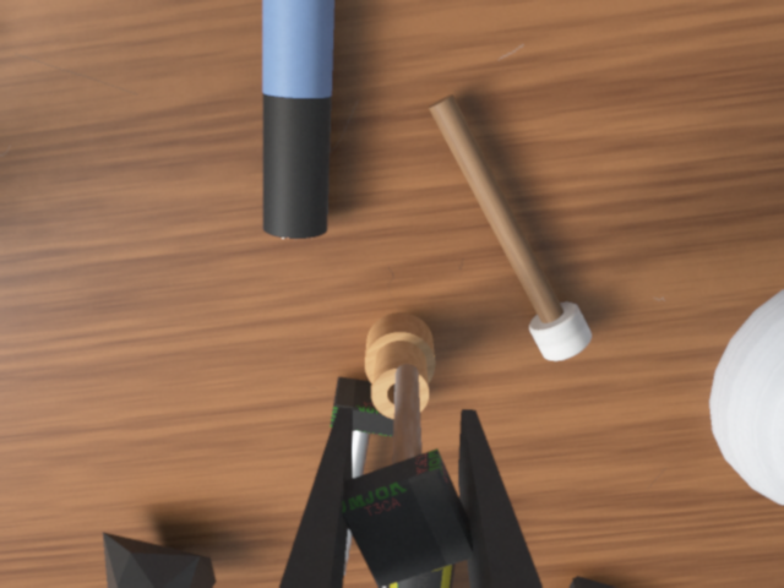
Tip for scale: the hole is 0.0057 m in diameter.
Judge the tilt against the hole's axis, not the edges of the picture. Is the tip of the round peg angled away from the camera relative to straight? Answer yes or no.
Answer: yes

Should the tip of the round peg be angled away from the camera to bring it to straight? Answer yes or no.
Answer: no

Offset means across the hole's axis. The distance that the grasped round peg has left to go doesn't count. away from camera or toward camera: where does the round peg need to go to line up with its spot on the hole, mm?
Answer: away from camera, 7 mm

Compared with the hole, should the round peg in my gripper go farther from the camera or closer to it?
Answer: It should go farther from the camera.

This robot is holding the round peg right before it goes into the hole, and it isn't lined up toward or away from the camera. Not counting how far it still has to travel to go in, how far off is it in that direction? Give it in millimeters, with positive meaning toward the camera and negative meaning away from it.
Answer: +7 mm

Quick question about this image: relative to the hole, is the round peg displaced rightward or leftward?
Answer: It's displaced rightward.

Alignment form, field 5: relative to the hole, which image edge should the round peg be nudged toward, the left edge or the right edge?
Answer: Left edge

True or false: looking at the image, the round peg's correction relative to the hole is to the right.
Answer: False
